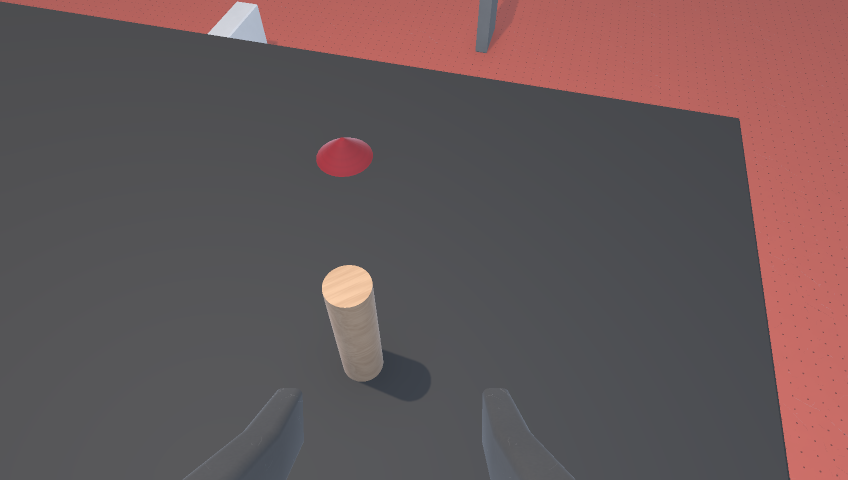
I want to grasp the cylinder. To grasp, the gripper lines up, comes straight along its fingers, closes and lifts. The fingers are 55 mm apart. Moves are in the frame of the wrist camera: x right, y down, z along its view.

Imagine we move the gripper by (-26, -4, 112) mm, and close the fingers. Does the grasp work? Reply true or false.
true
